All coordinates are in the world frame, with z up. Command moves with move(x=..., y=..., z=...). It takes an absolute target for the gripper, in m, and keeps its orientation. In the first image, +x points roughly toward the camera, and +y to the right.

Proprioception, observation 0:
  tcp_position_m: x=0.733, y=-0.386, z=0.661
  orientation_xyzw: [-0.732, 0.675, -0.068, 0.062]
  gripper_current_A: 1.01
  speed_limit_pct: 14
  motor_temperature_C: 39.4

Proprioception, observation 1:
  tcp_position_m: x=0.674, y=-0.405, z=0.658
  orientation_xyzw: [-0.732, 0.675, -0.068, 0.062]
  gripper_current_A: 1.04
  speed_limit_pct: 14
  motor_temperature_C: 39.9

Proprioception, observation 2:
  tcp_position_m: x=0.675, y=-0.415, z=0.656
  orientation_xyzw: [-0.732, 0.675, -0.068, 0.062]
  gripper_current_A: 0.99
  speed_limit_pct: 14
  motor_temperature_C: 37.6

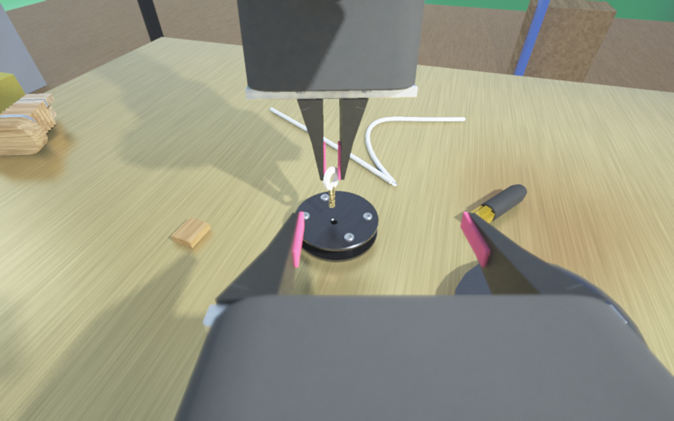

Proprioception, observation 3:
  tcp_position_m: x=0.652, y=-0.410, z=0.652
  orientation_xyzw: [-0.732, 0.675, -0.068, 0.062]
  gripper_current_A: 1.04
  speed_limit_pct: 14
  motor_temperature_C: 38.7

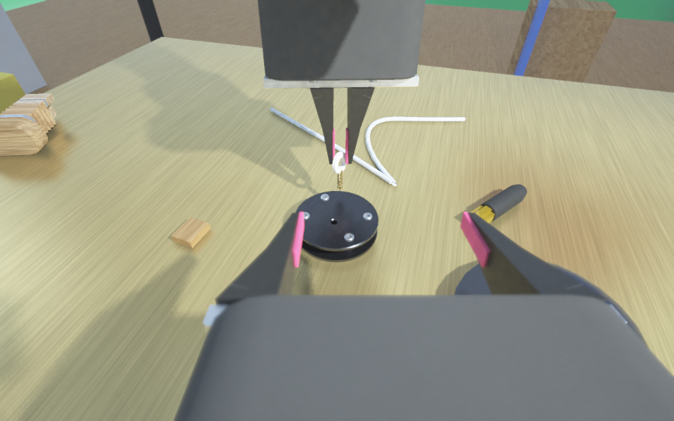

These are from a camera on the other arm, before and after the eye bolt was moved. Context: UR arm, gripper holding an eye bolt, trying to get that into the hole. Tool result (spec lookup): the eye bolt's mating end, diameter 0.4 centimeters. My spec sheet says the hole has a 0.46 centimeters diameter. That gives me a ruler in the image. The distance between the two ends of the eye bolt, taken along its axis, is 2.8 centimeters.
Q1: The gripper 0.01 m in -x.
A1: move(x=0.642, y=-0.410, z=0.652)
